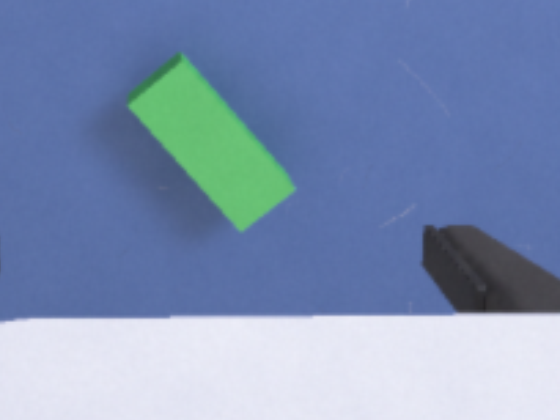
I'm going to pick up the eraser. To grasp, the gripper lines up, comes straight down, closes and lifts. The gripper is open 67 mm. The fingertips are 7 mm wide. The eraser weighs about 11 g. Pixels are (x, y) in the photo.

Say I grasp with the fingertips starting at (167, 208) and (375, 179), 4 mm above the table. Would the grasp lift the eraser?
No
